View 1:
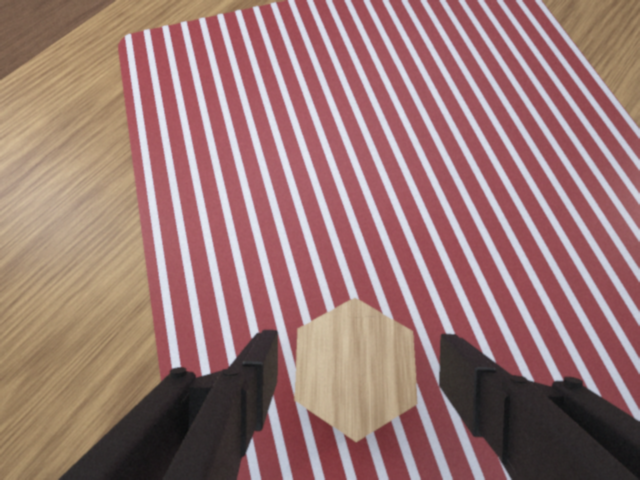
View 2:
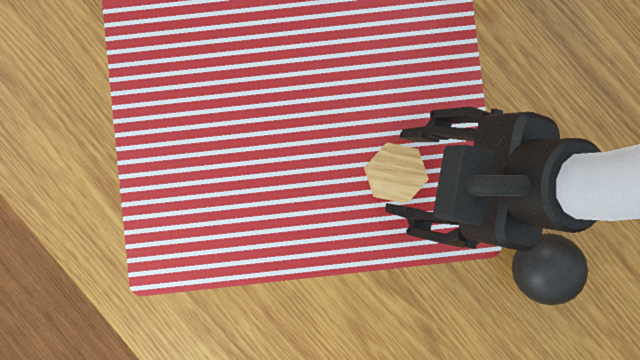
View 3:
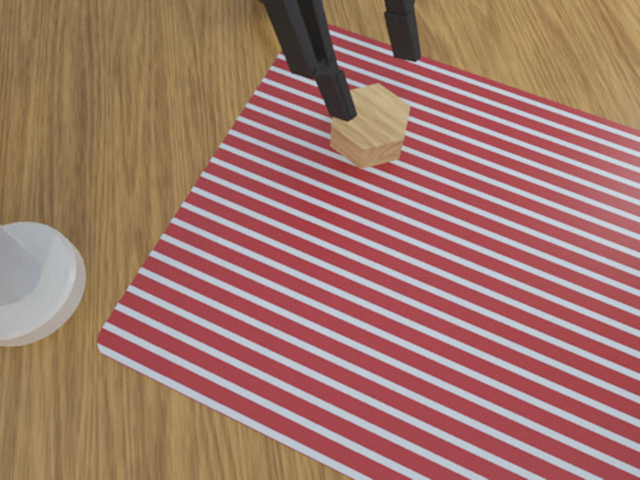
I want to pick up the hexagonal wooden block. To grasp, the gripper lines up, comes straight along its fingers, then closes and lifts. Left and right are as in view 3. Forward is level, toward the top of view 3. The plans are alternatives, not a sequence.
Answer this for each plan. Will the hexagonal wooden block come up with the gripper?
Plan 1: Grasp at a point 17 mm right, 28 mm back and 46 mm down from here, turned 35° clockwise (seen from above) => No.
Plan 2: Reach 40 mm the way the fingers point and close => Yes.
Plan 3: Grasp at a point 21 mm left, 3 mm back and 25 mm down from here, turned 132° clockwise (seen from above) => No.
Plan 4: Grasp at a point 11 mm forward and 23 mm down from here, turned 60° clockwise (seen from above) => No.
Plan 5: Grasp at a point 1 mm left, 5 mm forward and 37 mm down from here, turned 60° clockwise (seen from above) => Yes.
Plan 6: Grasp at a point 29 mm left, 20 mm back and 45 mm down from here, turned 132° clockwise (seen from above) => No.
